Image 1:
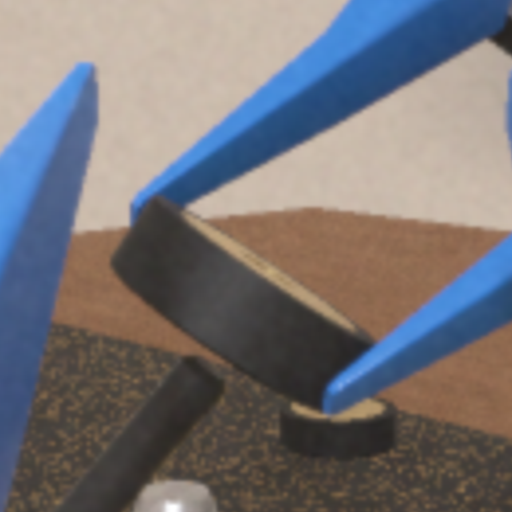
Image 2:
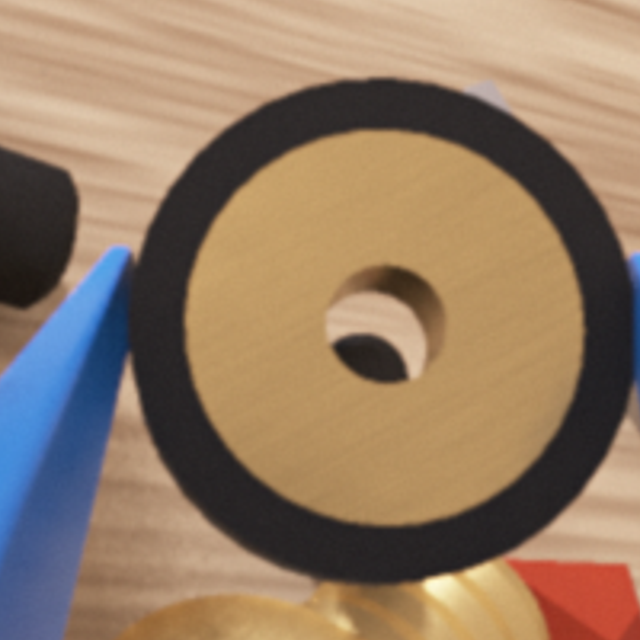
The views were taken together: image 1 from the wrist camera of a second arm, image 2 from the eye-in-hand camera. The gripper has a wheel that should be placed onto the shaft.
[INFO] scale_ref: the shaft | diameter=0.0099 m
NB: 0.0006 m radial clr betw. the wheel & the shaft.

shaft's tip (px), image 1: (209, 366)
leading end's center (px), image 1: (221, 337)
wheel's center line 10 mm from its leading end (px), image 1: (254, 289)
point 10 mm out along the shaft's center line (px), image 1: (246, 322)
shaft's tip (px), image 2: (361, 376)
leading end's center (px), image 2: (370, 347)
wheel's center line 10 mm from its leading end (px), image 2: (381, 331)
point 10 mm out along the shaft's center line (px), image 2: (360, 361)
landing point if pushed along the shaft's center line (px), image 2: (370, 356)
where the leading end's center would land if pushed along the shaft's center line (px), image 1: (201, 362)
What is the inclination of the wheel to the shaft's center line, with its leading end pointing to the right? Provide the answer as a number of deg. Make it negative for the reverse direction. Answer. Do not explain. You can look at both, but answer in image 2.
-6
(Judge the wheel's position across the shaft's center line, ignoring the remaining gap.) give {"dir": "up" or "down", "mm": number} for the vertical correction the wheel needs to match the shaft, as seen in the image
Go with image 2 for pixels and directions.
{"dir": "down", "mm": 2.1}
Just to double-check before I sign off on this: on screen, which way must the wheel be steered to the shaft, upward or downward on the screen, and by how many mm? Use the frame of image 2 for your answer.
Downward, 2.1 mm
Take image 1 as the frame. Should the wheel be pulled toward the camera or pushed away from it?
pushed
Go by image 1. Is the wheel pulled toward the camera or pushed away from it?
pulled
